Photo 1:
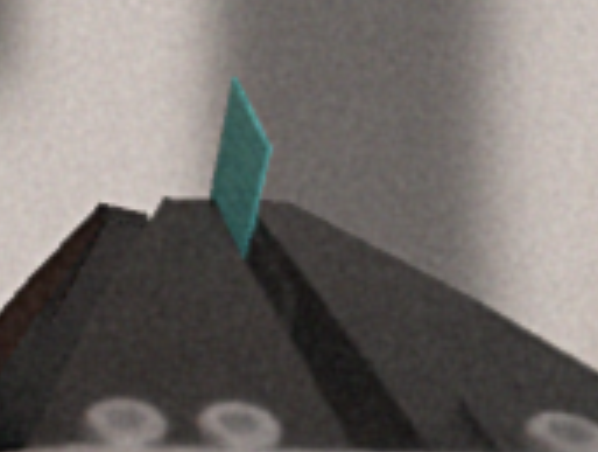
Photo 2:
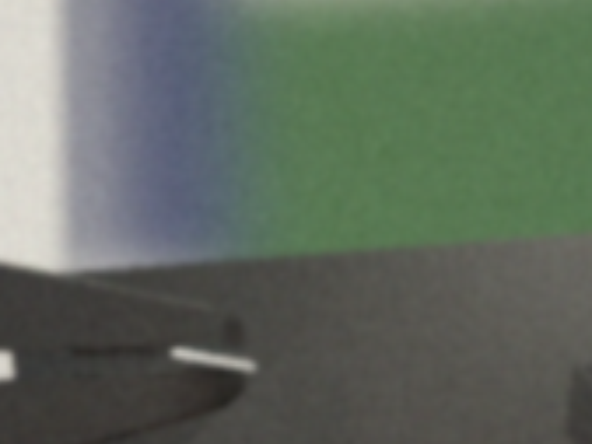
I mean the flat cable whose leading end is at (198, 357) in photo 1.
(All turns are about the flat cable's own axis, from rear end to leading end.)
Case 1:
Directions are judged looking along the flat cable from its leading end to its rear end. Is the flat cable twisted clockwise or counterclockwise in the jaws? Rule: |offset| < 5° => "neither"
Clockwise
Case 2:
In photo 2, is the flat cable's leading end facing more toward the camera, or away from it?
Toward
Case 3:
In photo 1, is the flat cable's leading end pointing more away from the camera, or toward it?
Away
